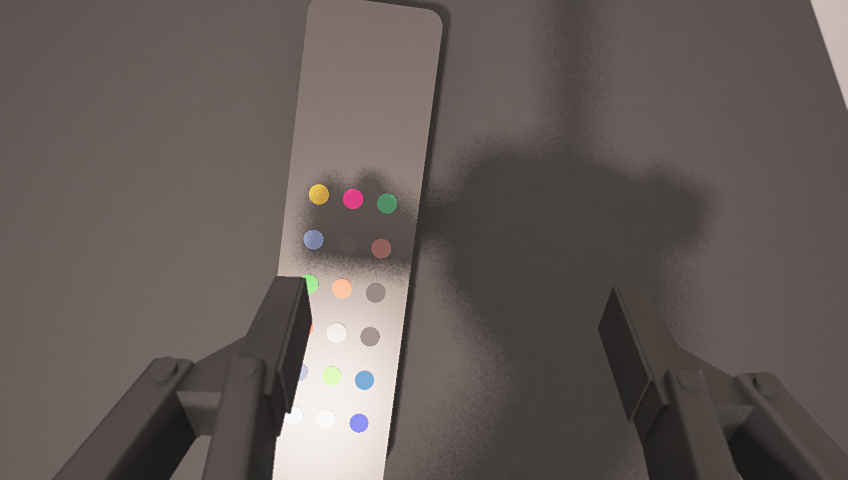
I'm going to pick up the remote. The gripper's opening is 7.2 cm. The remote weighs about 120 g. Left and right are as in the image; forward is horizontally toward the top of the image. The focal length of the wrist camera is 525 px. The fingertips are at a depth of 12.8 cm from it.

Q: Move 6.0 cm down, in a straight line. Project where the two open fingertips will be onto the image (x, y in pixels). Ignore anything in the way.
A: (344, 268) and (546, 274)

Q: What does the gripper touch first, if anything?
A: The remote

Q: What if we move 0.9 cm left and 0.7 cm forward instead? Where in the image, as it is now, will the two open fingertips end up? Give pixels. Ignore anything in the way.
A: (272, 272) and (569, 280)

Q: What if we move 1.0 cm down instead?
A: (317, 292) and (591, 299)

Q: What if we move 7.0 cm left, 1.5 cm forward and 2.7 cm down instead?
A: (85, 231) and (334, 237)

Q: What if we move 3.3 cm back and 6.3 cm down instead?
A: (346, 356) and (542, 361)
